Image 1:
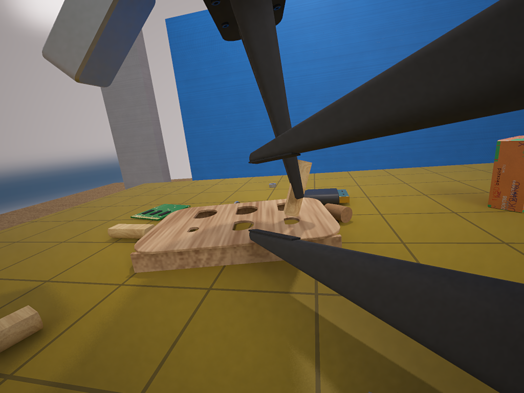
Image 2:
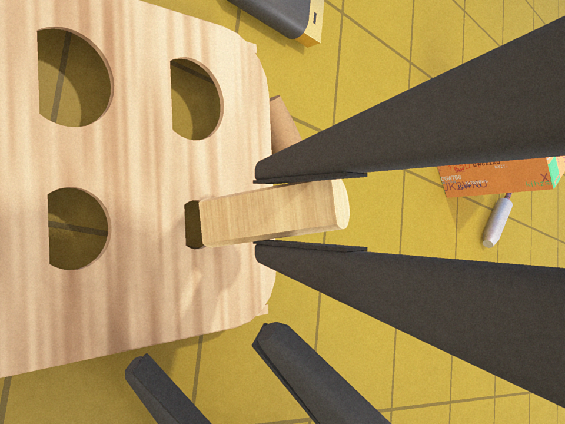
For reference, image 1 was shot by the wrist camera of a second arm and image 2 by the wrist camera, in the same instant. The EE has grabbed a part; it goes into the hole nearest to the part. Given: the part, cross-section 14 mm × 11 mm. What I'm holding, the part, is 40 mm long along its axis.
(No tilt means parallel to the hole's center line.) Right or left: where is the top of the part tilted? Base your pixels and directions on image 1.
right
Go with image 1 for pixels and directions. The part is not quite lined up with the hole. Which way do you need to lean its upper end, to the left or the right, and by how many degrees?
To the left, 17°
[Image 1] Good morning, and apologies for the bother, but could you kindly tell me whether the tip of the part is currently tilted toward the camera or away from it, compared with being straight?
Toward
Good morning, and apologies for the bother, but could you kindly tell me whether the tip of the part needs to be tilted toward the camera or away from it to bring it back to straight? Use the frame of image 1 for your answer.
Away
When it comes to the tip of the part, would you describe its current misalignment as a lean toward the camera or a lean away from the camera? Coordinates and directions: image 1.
Toward
